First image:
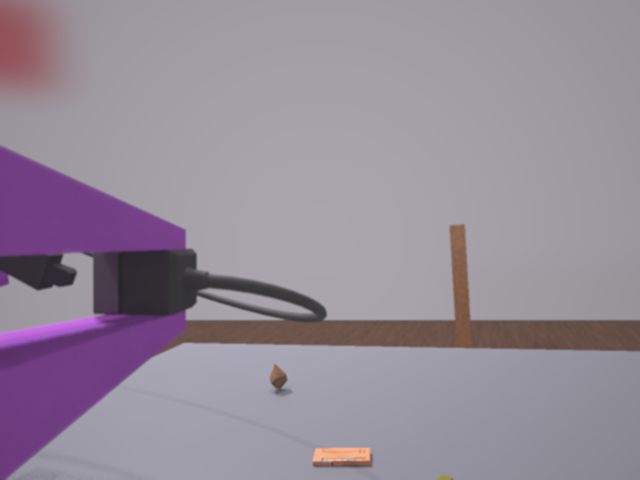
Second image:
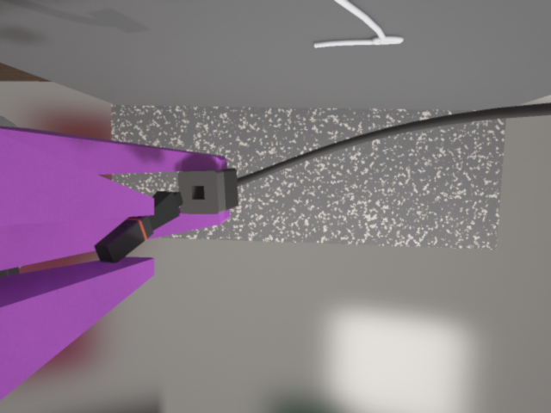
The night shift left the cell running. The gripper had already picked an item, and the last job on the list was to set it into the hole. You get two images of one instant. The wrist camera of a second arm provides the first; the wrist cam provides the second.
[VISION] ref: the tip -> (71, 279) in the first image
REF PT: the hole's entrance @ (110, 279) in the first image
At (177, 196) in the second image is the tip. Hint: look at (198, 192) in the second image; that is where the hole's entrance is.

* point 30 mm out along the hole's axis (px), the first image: (18, 278)
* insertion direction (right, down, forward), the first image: [1.00, 0.00, -0.10]
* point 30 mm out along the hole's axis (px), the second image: (158, 201)
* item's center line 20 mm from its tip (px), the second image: (147, 220)
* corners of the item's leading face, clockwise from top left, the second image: (172, 191), (180, 192), (182, 200), (174, 200)
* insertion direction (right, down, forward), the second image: [0.29, -0.14, 0.95]
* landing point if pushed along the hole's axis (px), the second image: (188, 193)
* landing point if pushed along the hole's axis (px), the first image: (102, 279)
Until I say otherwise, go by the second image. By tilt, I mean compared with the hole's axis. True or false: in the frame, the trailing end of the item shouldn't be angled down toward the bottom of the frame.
True
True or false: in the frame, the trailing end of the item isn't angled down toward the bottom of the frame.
False
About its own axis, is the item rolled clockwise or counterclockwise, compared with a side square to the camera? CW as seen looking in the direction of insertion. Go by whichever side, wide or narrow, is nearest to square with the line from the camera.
clockwise
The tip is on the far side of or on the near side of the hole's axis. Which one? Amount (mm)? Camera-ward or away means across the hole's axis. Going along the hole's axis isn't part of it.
far side, 4 mm
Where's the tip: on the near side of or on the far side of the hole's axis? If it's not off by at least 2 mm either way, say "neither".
far side
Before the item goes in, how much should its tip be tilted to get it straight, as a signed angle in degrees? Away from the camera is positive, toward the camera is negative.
+10°
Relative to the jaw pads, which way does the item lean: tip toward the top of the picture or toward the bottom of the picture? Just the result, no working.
up
